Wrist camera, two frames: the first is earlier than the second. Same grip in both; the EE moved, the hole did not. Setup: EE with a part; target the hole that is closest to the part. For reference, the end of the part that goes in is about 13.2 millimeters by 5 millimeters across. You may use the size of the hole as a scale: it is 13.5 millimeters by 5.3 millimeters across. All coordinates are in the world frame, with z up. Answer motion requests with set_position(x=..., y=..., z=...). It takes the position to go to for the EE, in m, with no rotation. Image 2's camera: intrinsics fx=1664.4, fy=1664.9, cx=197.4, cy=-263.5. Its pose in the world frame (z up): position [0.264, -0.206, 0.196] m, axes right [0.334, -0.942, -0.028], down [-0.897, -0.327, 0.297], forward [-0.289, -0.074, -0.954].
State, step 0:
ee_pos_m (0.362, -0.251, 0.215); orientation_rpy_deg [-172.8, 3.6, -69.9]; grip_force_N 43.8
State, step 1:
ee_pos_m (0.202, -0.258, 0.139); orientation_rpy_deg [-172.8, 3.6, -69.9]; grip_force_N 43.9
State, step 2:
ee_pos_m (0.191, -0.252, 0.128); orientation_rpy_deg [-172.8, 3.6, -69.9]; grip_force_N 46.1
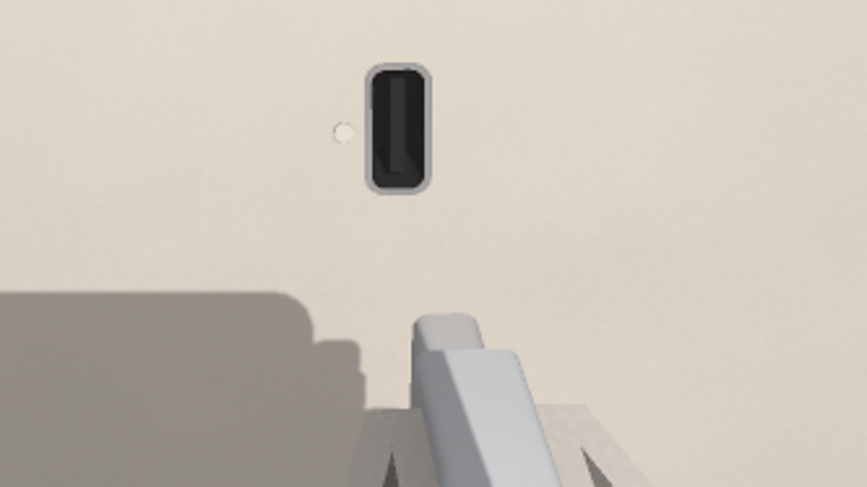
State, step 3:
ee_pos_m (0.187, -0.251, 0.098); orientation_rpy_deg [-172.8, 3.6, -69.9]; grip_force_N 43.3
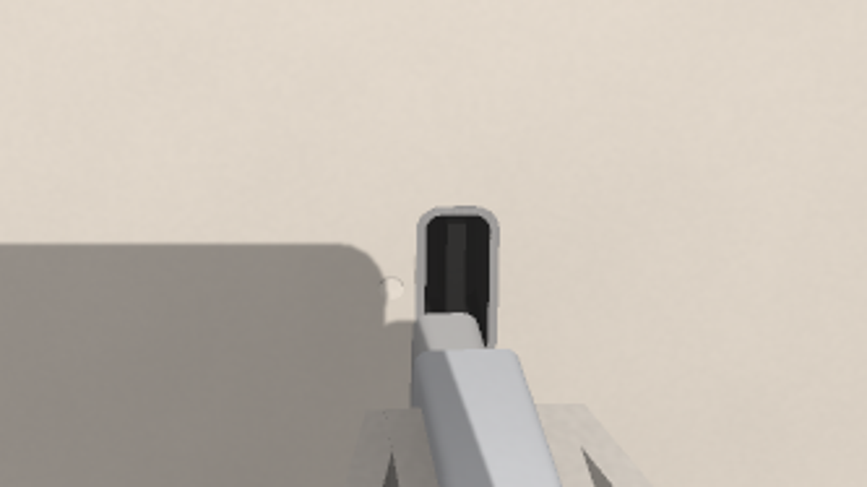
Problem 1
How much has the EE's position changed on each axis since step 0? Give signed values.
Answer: (-0.175, 0.000, -0.117)
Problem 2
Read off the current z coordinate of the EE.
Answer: 0.098 m
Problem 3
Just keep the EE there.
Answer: set_position(x=0.187, y=-0.251, z=0.098)
